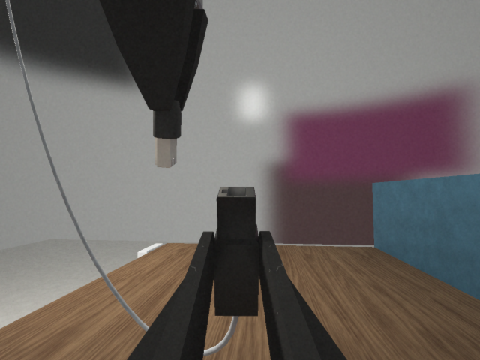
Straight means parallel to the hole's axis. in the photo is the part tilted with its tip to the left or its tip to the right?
left
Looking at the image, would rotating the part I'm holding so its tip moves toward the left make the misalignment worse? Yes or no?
Yes
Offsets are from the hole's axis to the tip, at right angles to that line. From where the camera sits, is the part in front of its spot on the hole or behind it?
behind
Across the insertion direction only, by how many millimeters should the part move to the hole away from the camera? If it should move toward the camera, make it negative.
-45 mm
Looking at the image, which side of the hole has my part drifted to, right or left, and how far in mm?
Left, 30 mm
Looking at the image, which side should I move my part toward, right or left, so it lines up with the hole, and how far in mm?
Right, 30 mm
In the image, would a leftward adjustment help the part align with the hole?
No
